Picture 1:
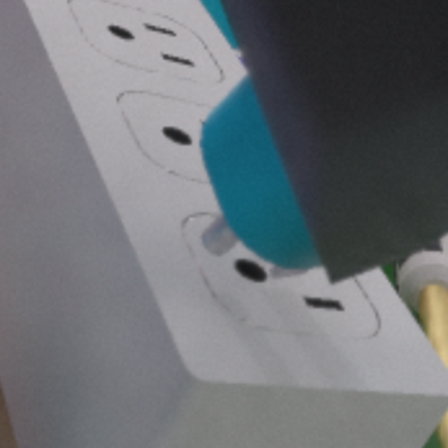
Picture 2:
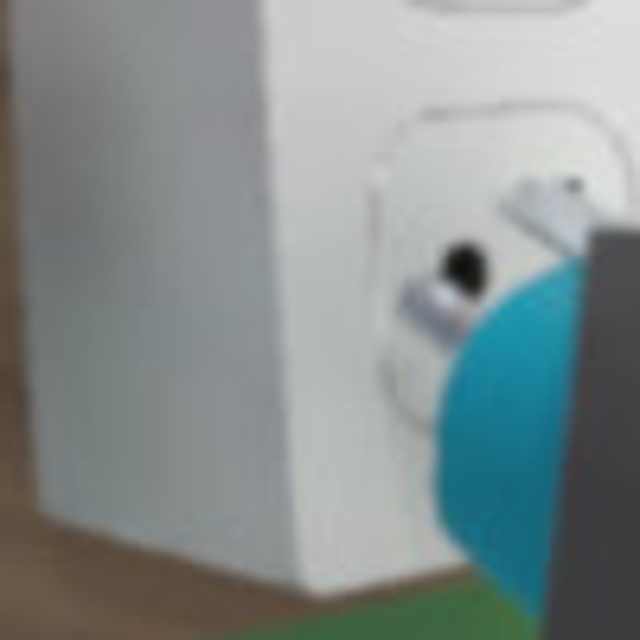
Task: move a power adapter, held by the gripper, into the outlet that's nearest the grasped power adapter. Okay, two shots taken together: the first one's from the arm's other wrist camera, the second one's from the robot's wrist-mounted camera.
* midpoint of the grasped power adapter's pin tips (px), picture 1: [244, 239]
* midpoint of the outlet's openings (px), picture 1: [282, 274]
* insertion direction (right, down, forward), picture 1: [-0.44, 0.79, 0.43]
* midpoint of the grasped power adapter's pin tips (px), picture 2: [472, 275]
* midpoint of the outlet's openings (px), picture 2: [515, 267]
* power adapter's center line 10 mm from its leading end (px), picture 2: [546, 329]
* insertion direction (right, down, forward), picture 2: [-0.63, 0.11, 0.77]
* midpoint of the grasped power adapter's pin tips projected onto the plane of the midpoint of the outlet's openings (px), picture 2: [432, 274]
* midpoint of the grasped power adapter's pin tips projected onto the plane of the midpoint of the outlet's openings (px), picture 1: [230, 267]
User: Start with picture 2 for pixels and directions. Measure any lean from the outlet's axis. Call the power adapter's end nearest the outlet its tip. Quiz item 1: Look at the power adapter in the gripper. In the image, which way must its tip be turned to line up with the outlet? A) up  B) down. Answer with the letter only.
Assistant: B
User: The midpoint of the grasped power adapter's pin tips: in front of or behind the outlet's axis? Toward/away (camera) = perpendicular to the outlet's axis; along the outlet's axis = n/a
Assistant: in front
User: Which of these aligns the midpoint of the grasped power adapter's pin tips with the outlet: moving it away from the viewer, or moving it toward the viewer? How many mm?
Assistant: 10 mm away
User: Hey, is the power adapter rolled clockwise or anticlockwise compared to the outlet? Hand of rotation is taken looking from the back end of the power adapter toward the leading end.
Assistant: anticlockwise
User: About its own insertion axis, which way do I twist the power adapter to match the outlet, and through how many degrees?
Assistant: Clockwise, through 13 degrees.
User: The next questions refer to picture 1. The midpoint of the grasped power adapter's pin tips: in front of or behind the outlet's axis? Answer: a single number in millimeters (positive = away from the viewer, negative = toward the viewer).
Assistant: -6
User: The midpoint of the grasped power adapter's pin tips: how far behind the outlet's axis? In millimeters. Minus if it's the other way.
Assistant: -6
